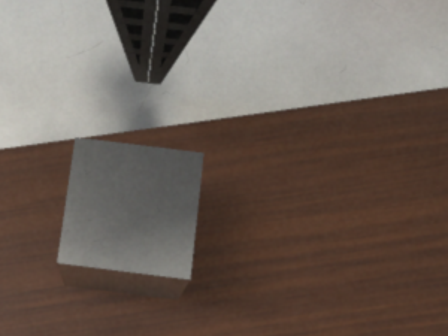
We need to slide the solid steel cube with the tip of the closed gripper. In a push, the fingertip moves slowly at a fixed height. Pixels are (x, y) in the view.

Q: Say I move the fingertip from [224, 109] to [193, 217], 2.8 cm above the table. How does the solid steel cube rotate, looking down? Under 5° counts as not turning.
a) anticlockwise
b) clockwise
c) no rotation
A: b
